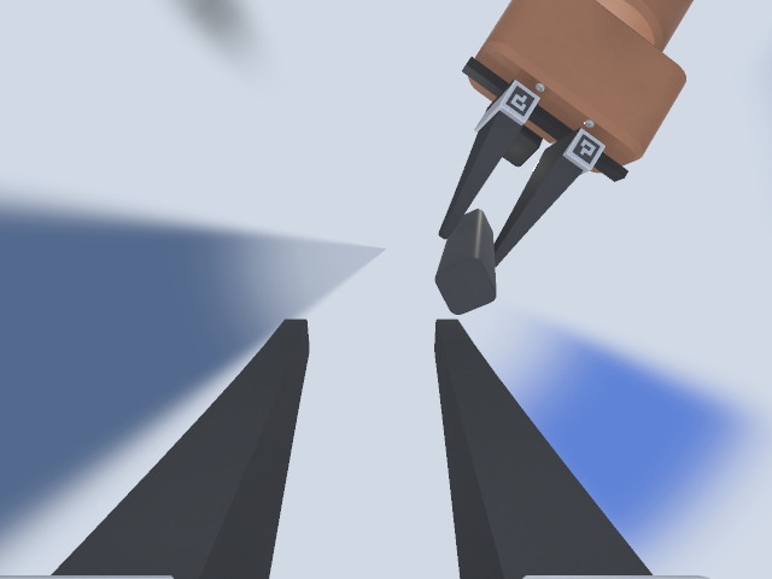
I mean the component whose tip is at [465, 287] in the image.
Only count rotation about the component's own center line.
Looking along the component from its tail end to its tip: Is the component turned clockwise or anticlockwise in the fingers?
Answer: Anticlockwise
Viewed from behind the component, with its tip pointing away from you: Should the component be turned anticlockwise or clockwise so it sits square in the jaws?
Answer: Clockwise
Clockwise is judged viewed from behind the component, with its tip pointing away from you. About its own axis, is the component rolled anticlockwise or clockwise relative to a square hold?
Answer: Anticlockwise
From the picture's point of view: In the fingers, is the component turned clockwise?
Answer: Yes
